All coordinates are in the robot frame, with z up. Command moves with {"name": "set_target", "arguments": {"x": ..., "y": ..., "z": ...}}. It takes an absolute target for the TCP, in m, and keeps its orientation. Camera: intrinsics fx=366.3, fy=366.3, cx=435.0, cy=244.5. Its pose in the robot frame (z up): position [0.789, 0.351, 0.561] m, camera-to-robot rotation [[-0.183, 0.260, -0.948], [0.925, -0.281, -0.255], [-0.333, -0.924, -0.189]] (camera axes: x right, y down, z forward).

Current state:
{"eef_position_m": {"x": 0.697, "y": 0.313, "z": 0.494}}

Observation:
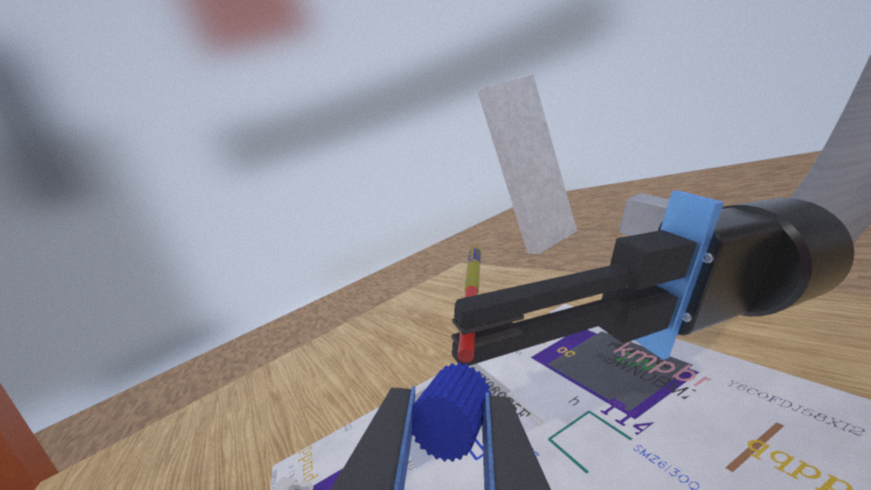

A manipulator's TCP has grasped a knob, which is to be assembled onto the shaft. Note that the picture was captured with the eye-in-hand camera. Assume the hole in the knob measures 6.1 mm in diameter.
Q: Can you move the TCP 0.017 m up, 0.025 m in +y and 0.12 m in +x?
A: {"name": "set_target", "arguments": {"x": 0.817, "y": 0.338, "z": 0.511}}

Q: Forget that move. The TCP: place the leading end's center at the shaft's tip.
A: {"name": "set_target", "arguments": {"x": 0.682, "y": 0.314, "z": 0.498}}
